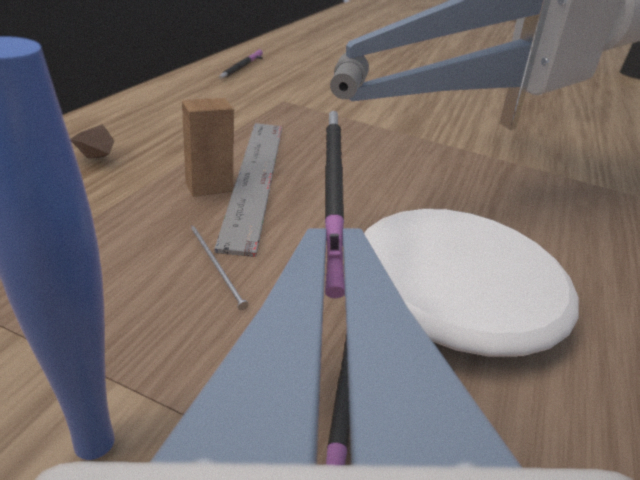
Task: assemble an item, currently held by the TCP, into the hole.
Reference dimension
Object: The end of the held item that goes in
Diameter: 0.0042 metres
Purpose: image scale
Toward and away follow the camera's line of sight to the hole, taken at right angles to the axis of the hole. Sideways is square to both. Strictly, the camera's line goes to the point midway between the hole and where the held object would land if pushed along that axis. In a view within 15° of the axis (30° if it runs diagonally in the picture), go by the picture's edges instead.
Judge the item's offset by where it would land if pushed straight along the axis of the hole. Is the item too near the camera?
No

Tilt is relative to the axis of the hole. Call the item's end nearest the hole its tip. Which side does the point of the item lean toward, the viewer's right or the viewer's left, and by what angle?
The viewer's left, 15°

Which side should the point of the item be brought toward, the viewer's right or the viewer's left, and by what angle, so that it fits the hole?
The viewer's right, 15°

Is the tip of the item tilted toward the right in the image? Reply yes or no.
no
